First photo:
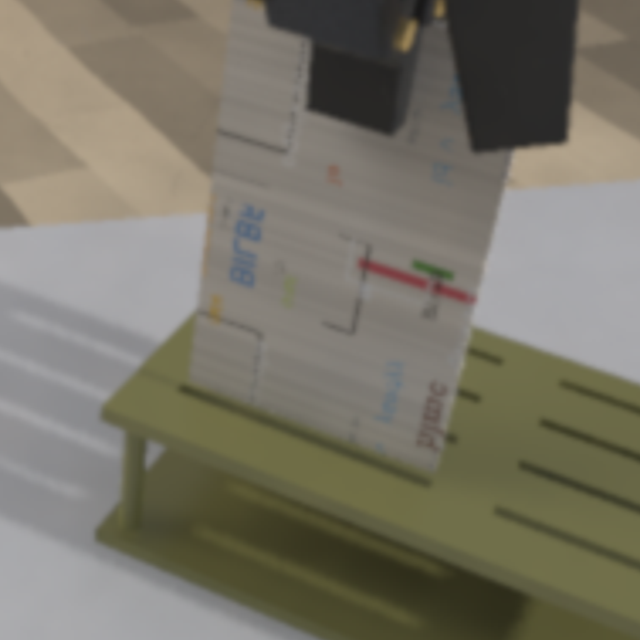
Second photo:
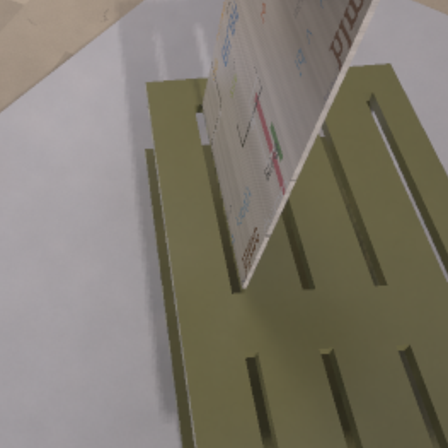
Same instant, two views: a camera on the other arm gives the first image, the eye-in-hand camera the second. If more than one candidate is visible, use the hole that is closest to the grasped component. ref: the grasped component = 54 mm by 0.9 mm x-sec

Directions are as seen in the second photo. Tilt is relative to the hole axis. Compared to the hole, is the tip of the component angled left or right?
Left.

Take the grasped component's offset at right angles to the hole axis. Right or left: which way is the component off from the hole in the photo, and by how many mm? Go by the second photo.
Right, 1.2 mm

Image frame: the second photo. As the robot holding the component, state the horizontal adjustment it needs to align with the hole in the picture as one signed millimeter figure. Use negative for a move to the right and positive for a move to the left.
+1.2 mm

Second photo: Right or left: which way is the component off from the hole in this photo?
It's off to the right.

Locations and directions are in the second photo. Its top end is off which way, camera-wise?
Away from the camera.

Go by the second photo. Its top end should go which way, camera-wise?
Toward the camera.
